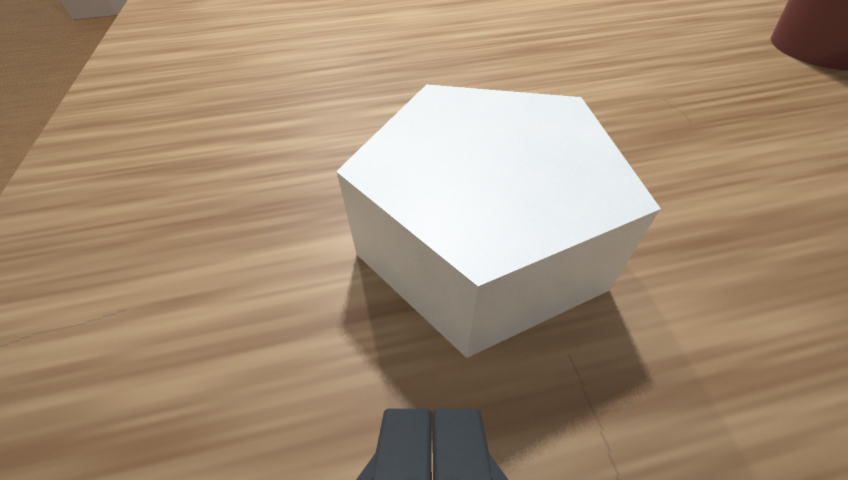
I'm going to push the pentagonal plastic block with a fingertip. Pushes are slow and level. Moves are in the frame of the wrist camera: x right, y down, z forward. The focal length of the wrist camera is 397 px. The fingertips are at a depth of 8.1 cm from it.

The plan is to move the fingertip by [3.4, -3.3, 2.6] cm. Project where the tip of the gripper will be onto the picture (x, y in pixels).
[557, 258]

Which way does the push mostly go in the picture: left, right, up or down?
up

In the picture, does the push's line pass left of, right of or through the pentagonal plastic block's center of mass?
Right of it

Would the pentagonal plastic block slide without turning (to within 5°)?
No

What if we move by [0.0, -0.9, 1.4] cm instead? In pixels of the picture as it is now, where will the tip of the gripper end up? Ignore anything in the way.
[430, 357]

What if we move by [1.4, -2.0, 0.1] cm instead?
[498, 324]
